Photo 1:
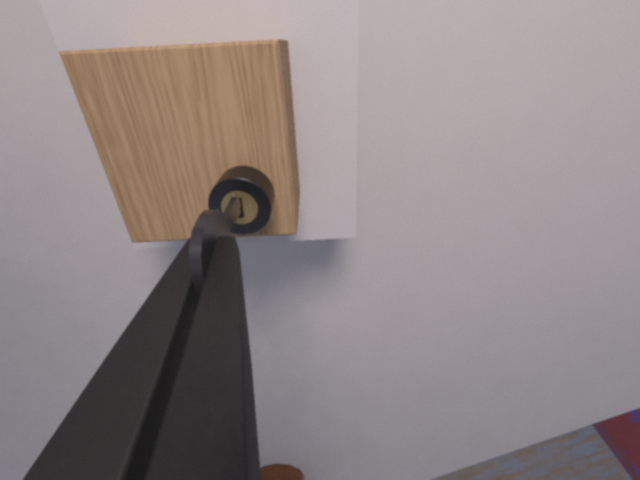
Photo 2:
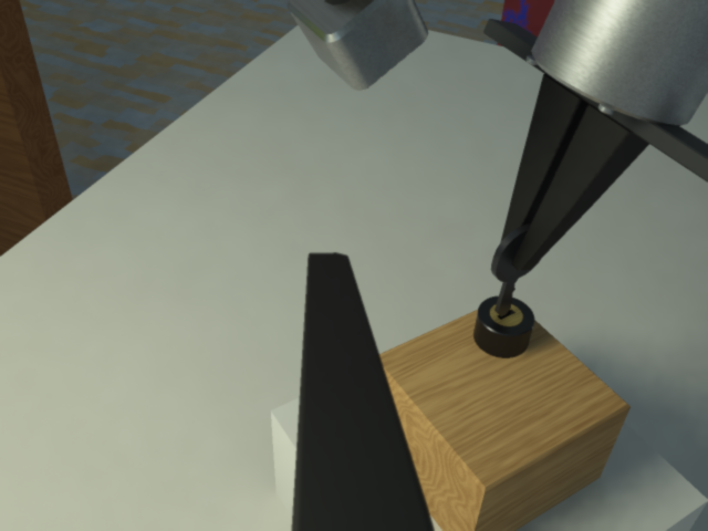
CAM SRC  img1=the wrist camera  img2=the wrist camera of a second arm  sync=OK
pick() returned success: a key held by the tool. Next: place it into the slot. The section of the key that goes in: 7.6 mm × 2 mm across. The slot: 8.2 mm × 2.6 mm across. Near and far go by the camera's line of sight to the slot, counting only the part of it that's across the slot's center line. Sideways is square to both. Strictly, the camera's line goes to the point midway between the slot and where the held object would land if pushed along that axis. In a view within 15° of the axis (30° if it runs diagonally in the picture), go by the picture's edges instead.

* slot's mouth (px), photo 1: [239, 207]
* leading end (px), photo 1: [237, 202]
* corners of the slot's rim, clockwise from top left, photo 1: [234, 198], [241, 197], [244, 217], [237, 217]
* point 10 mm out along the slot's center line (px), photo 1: [234, 220]
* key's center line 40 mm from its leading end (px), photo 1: [206, 271]
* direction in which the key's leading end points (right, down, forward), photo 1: [0.00, -0.55, 0.83]
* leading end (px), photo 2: [501, 314]
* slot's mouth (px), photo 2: [506, 314]
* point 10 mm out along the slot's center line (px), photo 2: [510, 297]
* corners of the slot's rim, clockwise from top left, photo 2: [496, 316], [511, 309], [515, 312], [500, 320]
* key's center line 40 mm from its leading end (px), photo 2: [524, 239]
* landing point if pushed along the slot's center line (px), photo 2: [500, 316]
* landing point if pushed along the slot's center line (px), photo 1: [238, 200]
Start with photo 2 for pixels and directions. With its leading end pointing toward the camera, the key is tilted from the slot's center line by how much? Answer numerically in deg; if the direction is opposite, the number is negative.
+1
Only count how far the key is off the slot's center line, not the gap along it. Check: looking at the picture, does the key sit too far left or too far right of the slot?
Too far left
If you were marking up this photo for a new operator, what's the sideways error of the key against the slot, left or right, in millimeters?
Left, 2 mm
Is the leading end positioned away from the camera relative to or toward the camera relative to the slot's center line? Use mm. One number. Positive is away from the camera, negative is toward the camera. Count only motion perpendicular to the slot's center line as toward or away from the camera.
-2
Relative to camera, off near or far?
Near
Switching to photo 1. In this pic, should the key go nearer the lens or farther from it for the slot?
Farther
